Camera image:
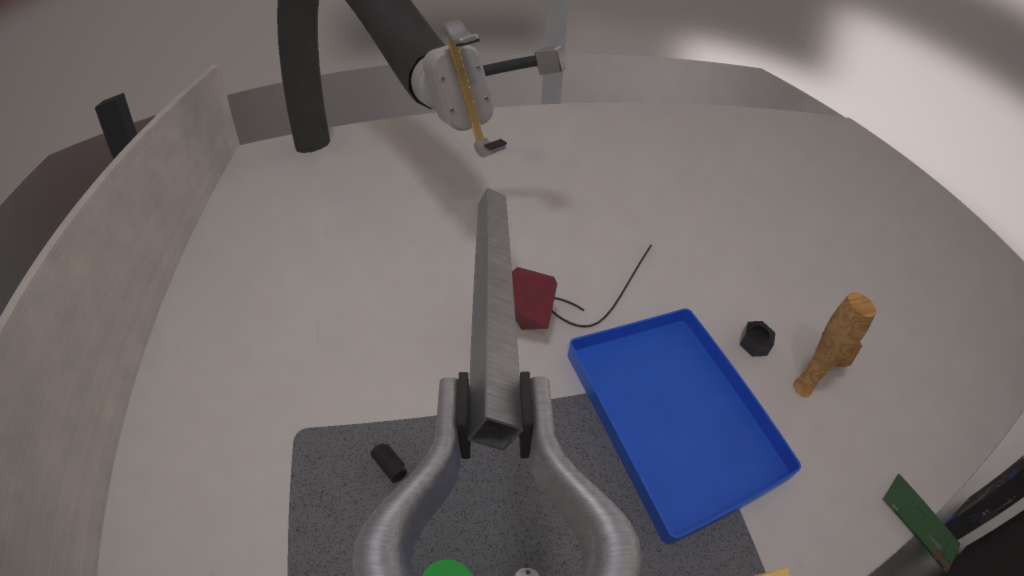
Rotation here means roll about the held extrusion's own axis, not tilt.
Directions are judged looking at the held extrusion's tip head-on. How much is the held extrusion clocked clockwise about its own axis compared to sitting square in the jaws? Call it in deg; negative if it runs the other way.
-28
